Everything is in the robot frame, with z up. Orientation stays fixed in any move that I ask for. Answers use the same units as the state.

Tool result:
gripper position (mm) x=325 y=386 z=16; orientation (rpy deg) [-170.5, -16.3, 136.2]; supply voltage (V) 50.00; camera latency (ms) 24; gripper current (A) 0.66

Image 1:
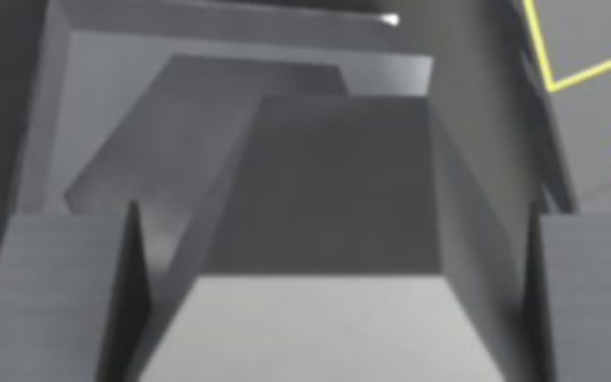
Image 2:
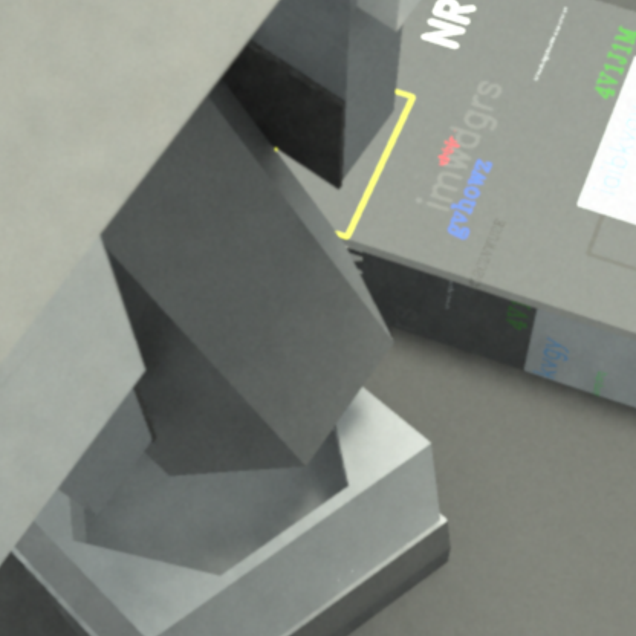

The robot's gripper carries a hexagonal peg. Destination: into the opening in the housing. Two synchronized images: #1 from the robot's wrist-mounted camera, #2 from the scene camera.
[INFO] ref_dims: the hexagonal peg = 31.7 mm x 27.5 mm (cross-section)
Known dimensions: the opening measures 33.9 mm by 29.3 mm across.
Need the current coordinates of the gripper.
x=325 y=386 z=16
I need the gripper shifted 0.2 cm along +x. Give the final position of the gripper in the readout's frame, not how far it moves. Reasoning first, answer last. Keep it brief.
Now at x=325 y=386 z=16
Move by x=2 y=0 z=0
x: 325 + 2 = 327
y: 386 + 0 = 386
z: 16 + 0 = 16
So: x=327 y=386 z=16
